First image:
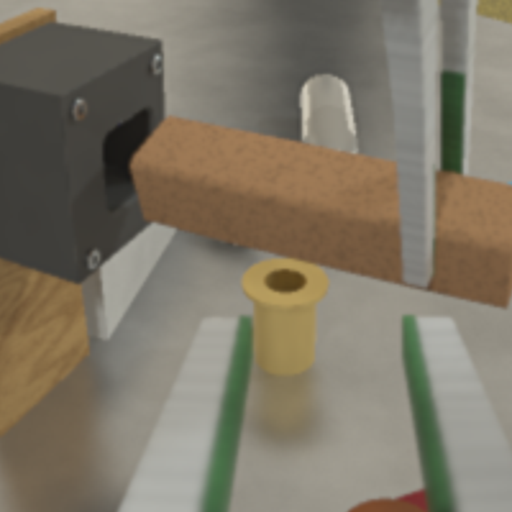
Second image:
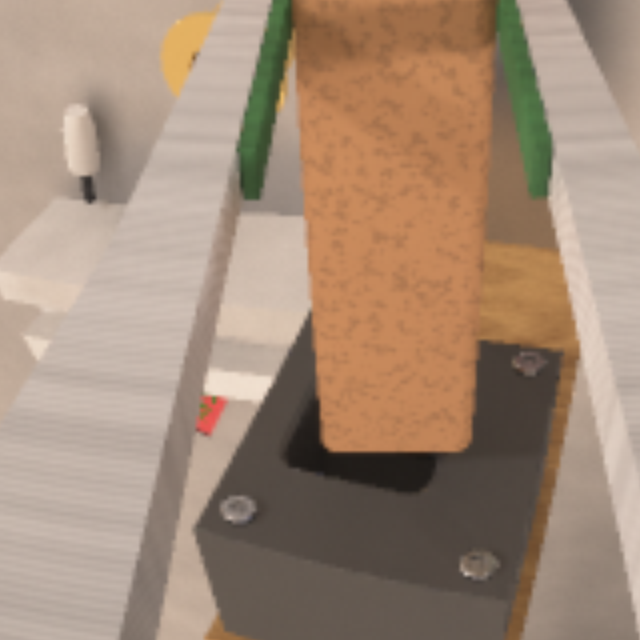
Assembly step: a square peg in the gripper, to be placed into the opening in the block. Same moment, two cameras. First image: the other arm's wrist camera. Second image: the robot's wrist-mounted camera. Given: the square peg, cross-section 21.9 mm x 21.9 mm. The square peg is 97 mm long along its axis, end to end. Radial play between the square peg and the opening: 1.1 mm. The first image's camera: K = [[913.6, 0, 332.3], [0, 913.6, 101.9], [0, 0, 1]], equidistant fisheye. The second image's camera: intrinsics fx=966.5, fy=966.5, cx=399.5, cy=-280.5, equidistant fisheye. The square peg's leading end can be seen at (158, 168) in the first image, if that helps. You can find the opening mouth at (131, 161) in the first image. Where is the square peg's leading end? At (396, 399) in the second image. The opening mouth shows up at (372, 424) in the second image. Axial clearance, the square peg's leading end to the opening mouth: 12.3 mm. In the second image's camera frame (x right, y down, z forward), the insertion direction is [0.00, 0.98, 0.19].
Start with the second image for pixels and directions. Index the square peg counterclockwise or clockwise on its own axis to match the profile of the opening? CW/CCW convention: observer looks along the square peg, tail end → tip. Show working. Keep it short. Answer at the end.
Across its tip, its midline runs from (325, 398) to (467, 397)
Matched to the opening, that would run from (328, 384) to (466, 411)
So it's rolled about 16° counterclockwise
Answer: Clockwise

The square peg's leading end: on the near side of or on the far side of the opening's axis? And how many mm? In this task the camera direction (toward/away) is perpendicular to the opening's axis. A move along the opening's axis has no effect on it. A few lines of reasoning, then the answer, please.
The second image: tip at (396, 399), opening at (372, 424)
The first image: tip at (158, 168), opening at (131, 161)
Let g be the gap along the axis, d the offset away from the second image's camera, and s the offset to the right in the second image
s ≈ 4.0 mm
In the second image it looks 4.1 mm out along the axis: 0.6 g + 0.8 d - 0.02 s = 4.1
In the first image it looks 7.6 mm out along the axis: 0.86 g + 0.38 d - 0.35 s = 7.6
Solving: g = 12.2 mm, d = -3.9 mm
Answer: Near side, 3.9 mm
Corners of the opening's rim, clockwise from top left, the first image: (103, 137), (152, 106), (155, 181), (109, 217)
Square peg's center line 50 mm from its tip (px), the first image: (332, 208)
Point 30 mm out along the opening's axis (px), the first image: (225, 183)
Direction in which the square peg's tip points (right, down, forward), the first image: [-0.93, -0.17, 0.33]
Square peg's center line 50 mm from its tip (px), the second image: (395, 158)
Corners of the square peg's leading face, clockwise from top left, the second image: (328, 349), (463, 348), (472, 451), (321, 451)
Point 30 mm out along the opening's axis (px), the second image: (368, 308)
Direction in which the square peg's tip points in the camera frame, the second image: [0.00, 0.98, 0.19]
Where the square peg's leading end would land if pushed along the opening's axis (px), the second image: (396, 442)
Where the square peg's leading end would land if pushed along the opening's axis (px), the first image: (120, 159)
